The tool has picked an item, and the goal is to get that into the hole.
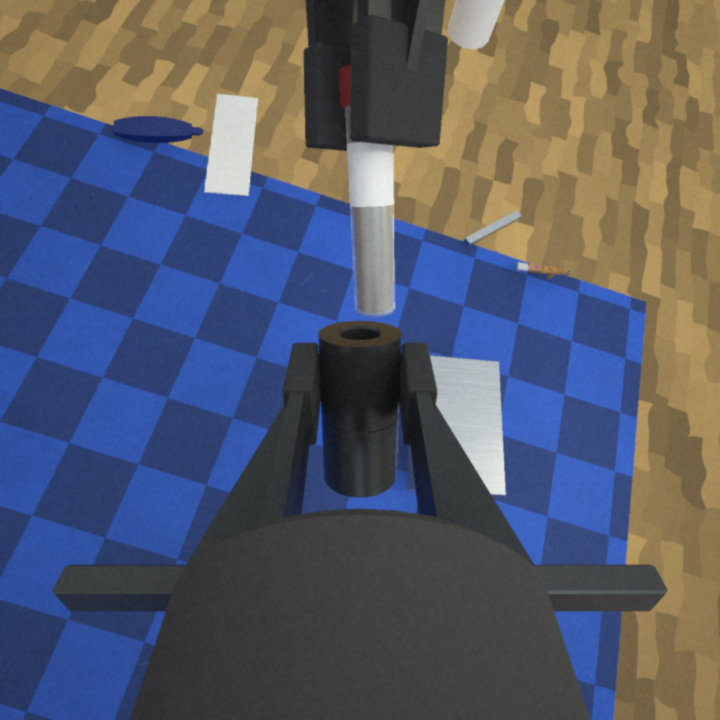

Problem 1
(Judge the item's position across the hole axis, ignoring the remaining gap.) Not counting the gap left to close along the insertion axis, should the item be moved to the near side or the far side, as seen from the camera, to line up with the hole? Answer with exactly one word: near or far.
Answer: far

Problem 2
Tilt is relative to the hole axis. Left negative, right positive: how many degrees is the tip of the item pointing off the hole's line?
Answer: 2°

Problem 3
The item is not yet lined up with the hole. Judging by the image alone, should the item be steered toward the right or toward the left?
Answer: Toward the left

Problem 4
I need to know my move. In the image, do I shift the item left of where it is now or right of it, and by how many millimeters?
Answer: Left of it, 4.9 mm
